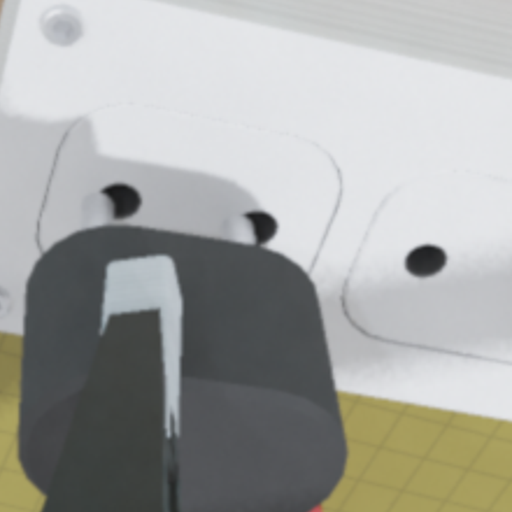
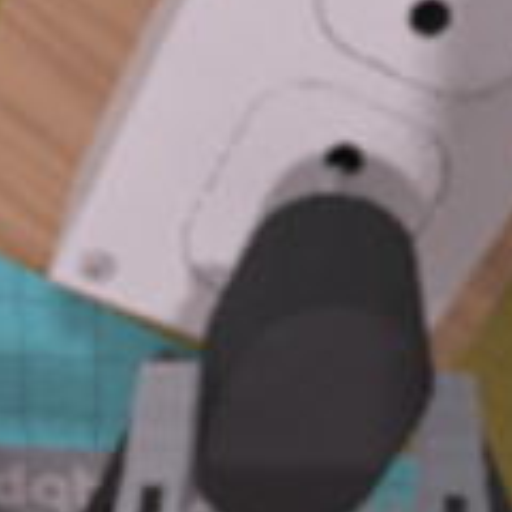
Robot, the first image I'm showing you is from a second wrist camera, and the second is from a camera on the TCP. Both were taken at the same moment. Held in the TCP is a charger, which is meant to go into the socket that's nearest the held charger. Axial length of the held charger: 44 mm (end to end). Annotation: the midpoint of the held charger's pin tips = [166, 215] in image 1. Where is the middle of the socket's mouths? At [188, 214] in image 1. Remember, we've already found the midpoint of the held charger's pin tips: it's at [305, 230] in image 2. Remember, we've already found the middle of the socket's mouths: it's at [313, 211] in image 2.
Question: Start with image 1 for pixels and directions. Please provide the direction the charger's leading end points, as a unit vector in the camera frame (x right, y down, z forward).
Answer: [-0.04, -0.60, 0.80]
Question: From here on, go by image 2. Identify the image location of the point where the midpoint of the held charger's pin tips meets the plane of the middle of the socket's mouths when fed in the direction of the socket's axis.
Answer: [305, 227]
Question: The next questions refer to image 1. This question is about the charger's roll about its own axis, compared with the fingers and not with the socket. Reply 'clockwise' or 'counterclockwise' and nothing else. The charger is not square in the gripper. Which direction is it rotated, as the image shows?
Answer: clockwise
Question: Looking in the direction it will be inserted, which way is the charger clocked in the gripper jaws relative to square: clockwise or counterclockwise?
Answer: Clockwise
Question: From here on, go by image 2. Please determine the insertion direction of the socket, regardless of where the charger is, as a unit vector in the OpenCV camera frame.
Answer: [0.00, -0.53, 0.85]
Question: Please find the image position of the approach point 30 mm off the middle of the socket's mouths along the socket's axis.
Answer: [316, 339]
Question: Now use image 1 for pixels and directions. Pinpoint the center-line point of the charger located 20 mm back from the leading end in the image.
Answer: [173, 314]
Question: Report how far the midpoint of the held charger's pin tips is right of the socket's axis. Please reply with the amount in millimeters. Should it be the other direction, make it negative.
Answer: -3
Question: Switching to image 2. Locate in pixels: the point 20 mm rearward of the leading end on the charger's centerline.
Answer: [307, 312]
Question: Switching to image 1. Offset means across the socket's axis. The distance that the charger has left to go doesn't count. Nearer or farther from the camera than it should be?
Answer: nearer
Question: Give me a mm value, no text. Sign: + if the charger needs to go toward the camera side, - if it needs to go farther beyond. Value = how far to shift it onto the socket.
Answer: -1
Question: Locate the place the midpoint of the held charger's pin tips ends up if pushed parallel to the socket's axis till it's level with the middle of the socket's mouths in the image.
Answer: [166, 212]
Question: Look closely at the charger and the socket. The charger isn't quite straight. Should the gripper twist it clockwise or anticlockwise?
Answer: clockwise
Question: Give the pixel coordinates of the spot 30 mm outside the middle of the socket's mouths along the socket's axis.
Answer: [201, 369]
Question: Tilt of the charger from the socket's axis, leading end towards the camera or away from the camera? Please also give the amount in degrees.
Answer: 0 deg
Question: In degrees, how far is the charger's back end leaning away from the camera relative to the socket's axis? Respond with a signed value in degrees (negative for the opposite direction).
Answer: 0
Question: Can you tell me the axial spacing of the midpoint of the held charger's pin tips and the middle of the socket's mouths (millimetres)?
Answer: 1
